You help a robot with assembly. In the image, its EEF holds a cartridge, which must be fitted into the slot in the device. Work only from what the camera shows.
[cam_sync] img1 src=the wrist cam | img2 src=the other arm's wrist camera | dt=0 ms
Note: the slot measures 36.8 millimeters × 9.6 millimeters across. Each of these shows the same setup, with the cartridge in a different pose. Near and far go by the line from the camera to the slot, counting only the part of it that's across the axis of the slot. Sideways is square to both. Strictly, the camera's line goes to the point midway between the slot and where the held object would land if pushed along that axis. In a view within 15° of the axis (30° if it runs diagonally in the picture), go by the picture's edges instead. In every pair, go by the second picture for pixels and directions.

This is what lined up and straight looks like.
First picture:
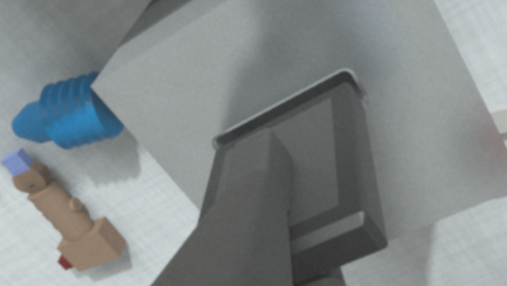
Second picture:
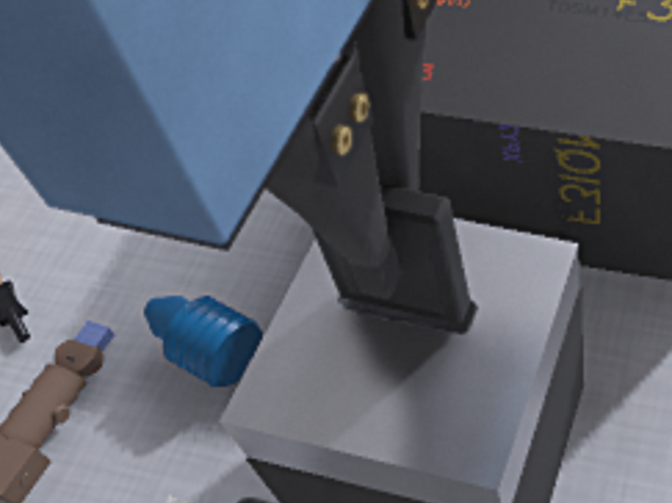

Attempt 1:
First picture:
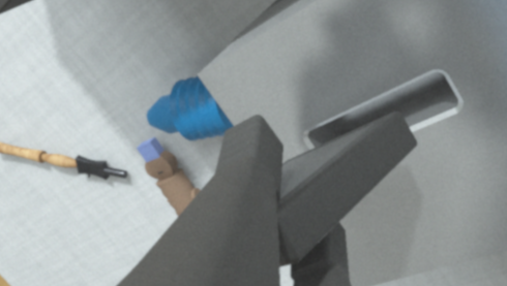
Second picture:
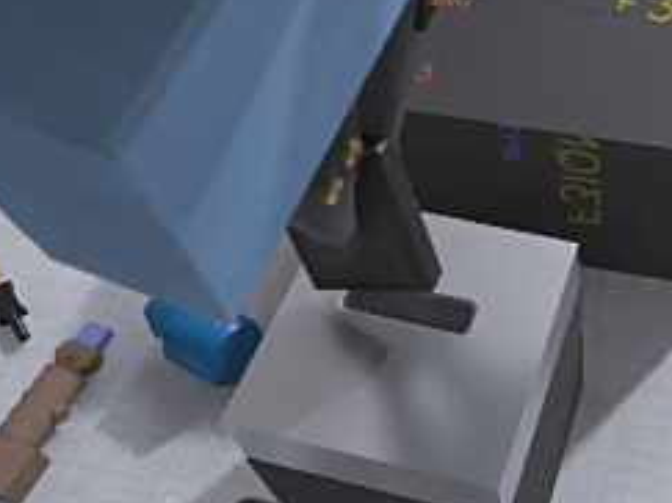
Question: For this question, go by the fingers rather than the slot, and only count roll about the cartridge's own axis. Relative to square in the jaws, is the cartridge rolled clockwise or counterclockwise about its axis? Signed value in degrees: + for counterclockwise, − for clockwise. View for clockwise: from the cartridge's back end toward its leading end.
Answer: +12
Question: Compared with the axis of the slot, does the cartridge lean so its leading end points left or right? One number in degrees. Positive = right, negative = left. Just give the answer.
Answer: +4
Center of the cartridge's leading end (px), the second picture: (379, 283)
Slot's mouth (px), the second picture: (407, 305)
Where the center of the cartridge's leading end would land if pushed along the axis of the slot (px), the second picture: (386, 301)
